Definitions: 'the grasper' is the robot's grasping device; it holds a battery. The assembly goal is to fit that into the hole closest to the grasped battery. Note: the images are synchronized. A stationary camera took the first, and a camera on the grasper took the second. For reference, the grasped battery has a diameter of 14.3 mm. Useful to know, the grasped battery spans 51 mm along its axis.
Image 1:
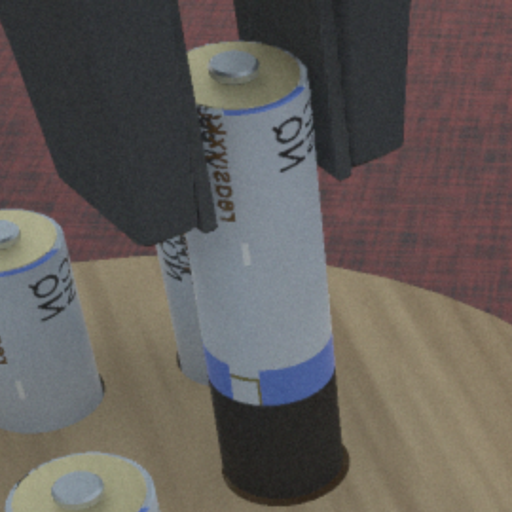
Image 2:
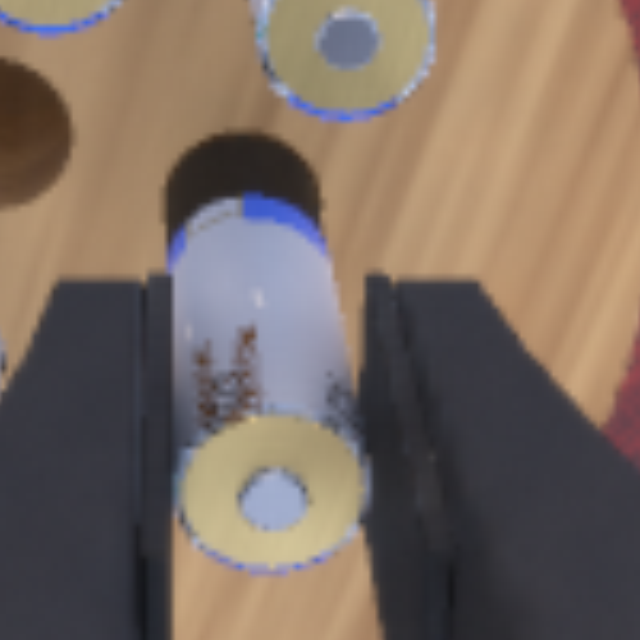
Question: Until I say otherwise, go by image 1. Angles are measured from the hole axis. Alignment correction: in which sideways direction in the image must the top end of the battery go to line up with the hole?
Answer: Left

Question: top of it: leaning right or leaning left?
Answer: right

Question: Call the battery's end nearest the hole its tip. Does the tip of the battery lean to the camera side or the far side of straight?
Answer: It leans to the far side, by 2°.

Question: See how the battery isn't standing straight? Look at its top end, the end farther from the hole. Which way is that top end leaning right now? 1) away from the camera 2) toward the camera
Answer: 2

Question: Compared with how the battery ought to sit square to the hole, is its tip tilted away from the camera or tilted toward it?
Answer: Away from the camera
